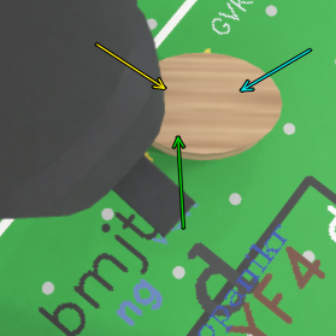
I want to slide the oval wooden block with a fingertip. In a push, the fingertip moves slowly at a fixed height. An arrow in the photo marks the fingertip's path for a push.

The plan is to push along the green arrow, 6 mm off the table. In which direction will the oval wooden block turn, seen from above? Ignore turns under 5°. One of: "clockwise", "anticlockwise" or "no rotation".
clockwise
